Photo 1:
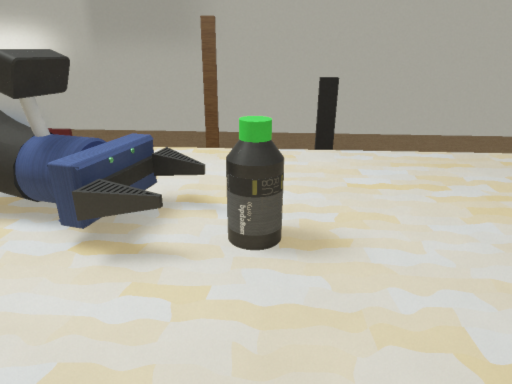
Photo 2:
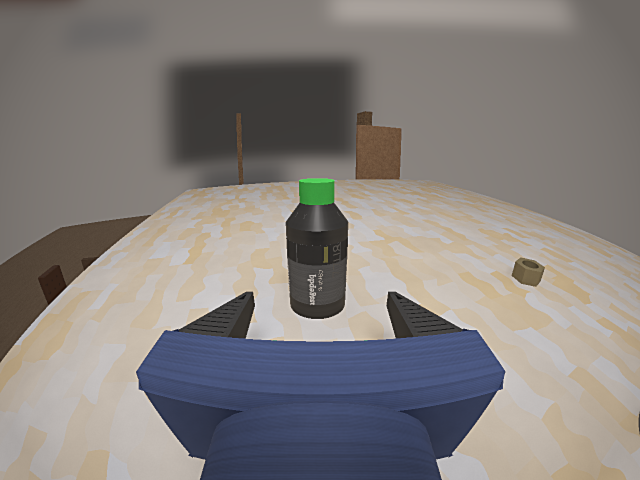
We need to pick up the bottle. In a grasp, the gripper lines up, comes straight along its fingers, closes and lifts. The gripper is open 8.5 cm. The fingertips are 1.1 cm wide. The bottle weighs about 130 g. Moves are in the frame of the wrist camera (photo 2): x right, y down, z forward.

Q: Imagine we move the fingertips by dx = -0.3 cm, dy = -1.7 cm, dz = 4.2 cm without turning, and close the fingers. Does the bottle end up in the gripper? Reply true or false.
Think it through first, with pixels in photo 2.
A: Open fingertips: [262, 266] and [370, 266]
Their height above the table: 4.9 cm
Way in: clear.
The fingers overlap it by 0.3 cm from their tips.
They only catch its edge, so the first finger pushes it aside.
Answer: false

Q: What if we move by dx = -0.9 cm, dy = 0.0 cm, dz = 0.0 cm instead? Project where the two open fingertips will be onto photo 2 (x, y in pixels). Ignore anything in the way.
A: [240, 298] and [373, 299]

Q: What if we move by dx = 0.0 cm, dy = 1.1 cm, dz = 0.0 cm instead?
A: [254, 315] and [386, 315]
